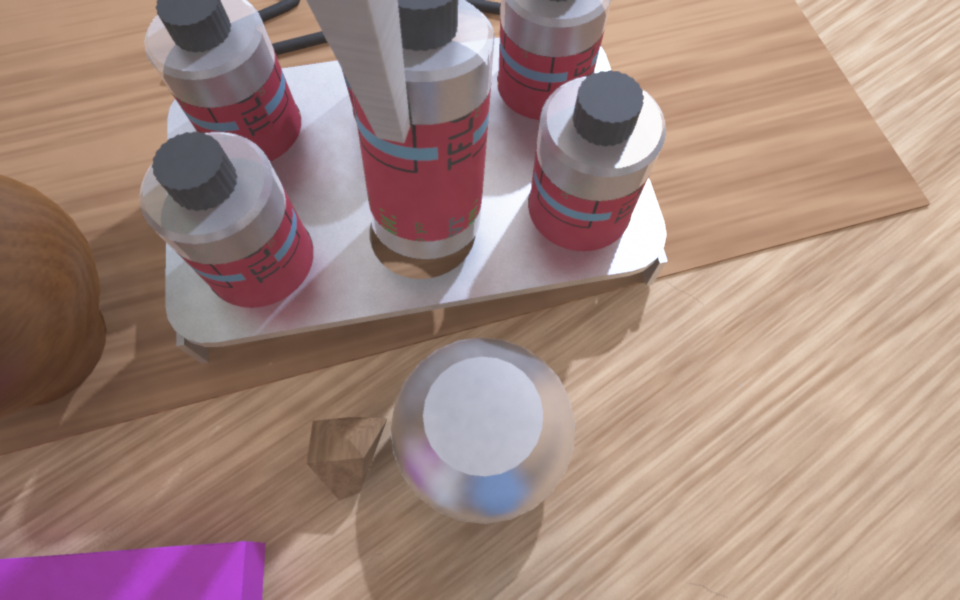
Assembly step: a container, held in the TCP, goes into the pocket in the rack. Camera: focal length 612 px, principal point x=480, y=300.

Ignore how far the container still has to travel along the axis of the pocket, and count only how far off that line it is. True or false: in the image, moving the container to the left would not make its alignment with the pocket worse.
True

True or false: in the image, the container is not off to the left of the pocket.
True

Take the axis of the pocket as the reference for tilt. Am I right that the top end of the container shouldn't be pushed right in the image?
Yes

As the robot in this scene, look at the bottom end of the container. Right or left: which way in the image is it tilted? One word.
left

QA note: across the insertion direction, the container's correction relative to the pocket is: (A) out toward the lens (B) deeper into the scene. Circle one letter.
B

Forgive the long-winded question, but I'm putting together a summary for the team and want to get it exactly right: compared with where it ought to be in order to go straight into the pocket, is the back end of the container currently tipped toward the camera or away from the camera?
Away

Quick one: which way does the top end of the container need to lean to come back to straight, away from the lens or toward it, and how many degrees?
Toward the lens, 10°
